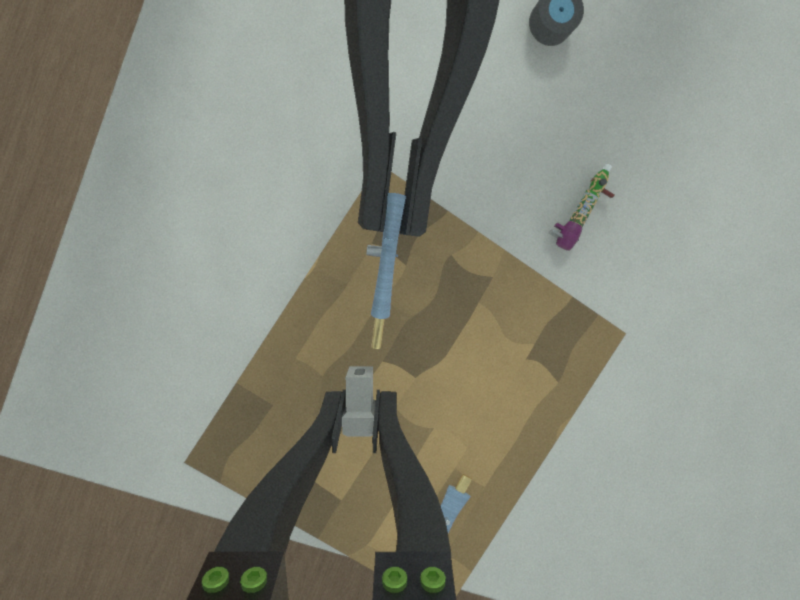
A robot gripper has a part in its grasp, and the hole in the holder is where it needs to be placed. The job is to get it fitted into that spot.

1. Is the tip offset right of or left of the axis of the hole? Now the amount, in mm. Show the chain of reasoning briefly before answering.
Tip at (376, 346), hole at (359, 371)
Gap along the axis ≈ 11.4 mm
Pushed straight in, it lands at (376, 374)
Its miss has a component of 16.6 px right
Scale that way ≈ 2.57 px/mm
Offset = 16.6 / 2.57 = 6.5 mm
=> right, 6.5 mm

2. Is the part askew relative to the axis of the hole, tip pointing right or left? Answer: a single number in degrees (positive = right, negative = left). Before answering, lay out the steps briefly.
Tip at (376, 346)
50 mm back along its center line: (393, 214)
If it were straight, that would be at (375, 213)
The difference has a component of 18.3 px right
At about 2.72 px/mm, that's 18.3 / 2.72 = 6.7 mm
Its back end leans asin(6.7 / 50) = 8° that way, so its tip points left
=> -8

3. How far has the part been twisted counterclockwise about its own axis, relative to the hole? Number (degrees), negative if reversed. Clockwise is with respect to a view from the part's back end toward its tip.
-1

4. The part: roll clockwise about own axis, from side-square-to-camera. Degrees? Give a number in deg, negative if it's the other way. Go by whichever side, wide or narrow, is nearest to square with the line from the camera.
2

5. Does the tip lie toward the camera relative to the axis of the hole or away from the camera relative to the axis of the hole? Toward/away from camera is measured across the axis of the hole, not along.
toward

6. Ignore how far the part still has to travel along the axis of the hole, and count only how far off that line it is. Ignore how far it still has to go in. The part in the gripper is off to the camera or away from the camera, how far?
To the camera, 4.5 mm.

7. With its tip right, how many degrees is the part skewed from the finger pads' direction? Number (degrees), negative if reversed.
0

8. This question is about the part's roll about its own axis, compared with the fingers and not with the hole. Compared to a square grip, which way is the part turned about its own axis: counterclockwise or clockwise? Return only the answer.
clockwise

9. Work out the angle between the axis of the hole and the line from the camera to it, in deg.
73°

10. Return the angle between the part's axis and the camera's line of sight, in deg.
76°

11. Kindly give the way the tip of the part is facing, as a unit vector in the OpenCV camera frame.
[-0.13, 0.98, 0.14]
